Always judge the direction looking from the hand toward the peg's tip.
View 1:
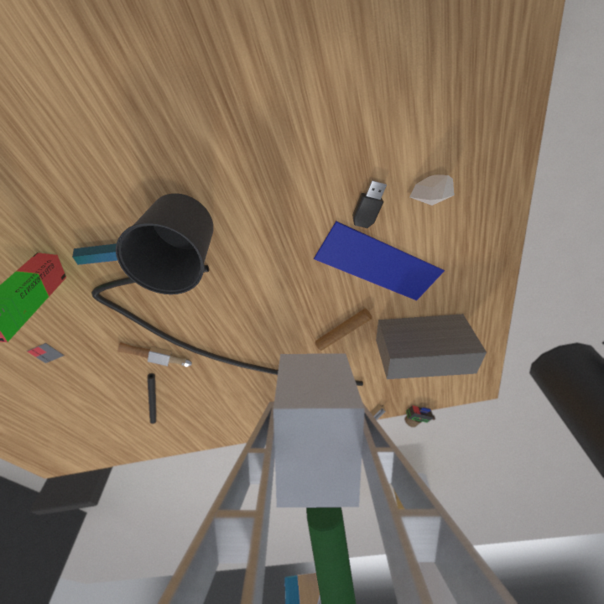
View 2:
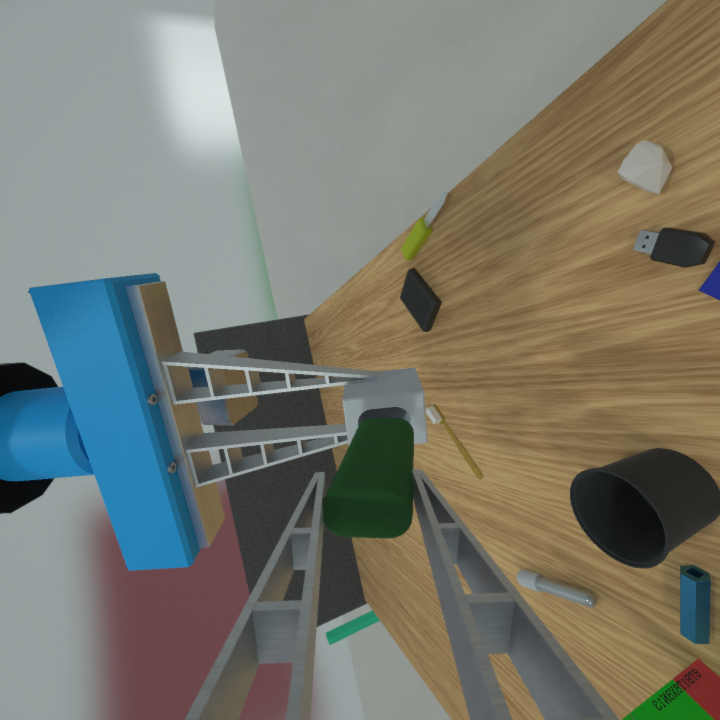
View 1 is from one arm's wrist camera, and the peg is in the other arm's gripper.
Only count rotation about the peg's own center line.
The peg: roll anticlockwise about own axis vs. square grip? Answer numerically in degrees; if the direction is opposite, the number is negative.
+3
